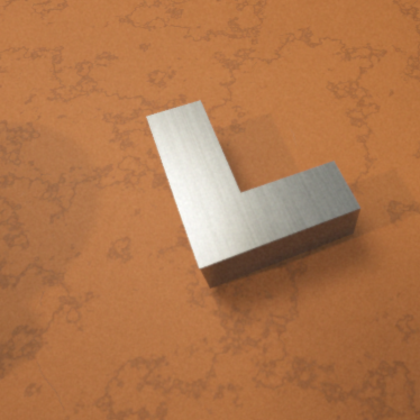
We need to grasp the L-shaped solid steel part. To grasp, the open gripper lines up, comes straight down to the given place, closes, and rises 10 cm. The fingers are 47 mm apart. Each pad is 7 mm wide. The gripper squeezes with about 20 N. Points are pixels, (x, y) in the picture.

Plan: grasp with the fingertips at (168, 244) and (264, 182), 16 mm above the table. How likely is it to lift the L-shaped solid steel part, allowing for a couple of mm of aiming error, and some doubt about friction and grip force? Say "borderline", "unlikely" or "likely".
borderline
